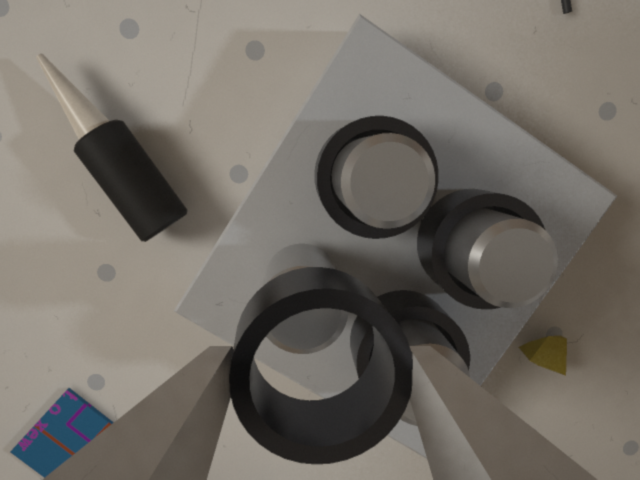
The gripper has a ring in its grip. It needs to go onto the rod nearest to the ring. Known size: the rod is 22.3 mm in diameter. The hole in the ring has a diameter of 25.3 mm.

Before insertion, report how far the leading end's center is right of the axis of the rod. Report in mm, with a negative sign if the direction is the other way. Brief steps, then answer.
Leading end at [313, 342], rod at [303, 313]
Gap along the axis ≈ 17.0 mm
Pushed straight on, it lands at [311, 317]
Its miss has a component of 7.8 px right
Scale that way ≈ 4.19 px/mm
Offset = 7.8 / 4.19 = 1.9 mm
Final answer: 1.9
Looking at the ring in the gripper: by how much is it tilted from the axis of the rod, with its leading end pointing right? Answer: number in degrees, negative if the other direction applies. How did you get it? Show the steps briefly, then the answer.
Leading end at [313, 342]
10 mm back along its center line: [318, 361]
If it were straight, that would be at [315, 362]
The difference has a component of 2.9 px right
At about 5.32 px/mm, that's 2.9 / 5.32 = 0.5 mm
Its back end leans asin(0.5 / 10) = 3° that way, so its leading end points left
Final answer: -3
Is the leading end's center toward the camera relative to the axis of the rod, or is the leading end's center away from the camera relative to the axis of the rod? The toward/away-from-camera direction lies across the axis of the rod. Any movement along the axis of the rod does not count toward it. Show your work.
Leading end at [313, 342], rod at [303, 313]
Gap along the axis ≈ 17.0 mm
Pushed straight on, it lands at [311, 317]
Its miss has a component of 4.7 px away from the camera
Scale that way ≈ 4.02 px/mm
Offset = 4.7 / 4.02 = 1.2 mm
Final answer: away
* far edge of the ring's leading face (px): [319, 415]
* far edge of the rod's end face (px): [306, 349]
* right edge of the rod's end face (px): [341, 310]
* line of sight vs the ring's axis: 21°
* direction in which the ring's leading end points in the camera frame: [-0.10, -0.16, 0.98]
